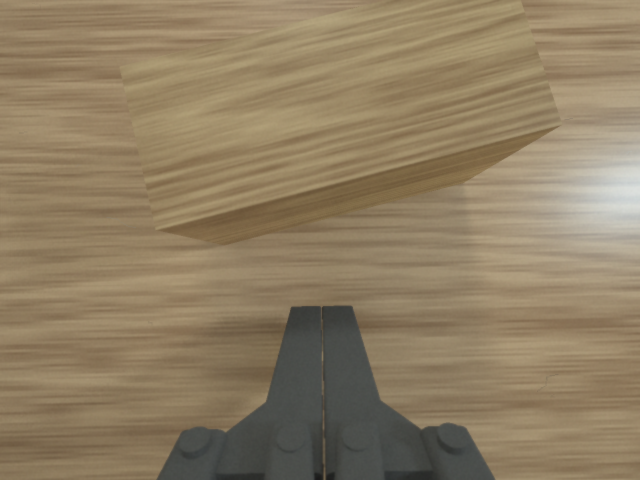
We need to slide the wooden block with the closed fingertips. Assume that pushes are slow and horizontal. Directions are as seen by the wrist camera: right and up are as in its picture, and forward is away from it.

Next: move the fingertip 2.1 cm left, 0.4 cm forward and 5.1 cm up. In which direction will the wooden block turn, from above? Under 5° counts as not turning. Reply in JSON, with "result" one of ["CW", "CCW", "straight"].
{"result": "CW"}

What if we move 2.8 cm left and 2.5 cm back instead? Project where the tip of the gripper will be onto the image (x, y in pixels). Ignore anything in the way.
(197, 365)

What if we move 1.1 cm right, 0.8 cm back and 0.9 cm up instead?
(363, 309)

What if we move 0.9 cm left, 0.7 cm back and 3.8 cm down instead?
(292, 476)

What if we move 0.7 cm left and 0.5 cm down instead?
(297, 351)
